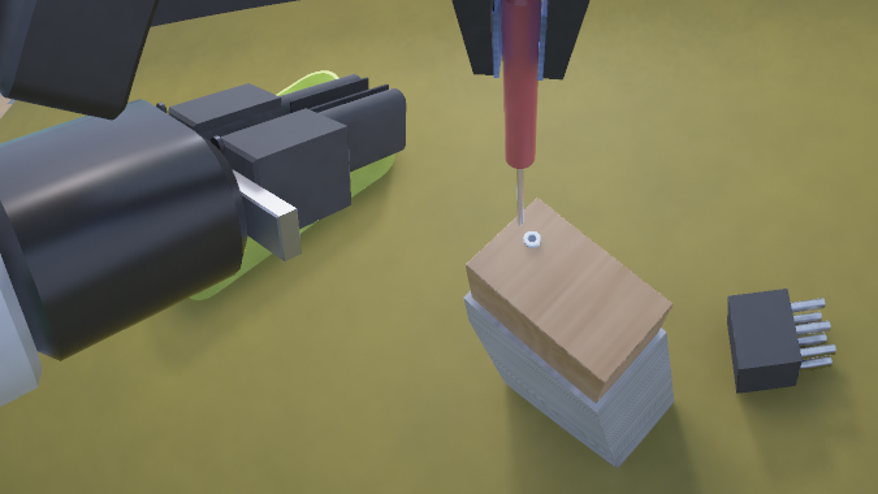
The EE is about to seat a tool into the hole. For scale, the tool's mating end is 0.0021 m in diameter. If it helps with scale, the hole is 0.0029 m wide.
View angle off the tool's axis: 28°
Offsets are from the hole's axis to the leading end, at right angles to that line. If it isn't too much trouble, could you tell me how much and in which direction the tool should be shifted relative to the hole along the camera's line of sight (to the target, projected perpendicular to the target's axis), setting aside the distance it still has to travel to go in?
1.1 mm toward the camera
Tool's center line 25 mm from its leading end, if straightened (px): x=519, y=186
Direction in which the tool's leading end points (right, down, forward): [-0.05, 0.57, 0.82]
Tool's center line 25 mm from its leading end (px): x=520, y=186
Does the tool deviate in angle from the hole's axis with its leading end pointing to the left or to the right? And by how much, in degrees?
Left, 1°
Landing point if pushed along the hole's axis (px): x=520, y=235
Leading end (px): x=520, y=226
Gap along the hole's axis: 6.9 mm
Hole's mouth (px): x=532, y=238
